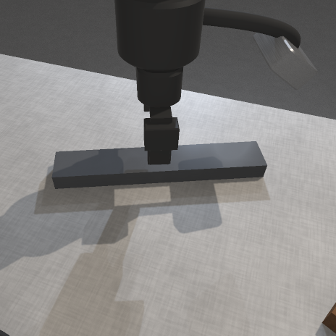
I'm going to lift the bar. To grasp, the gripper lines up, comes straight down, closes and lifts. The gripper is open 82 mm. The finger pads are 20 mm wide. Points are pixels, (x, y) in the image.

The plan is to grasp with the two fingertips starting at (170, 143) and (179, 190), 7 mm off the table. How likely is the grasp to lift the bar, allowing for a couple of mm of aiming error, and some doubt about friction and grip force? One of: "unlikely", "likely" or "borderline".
likely
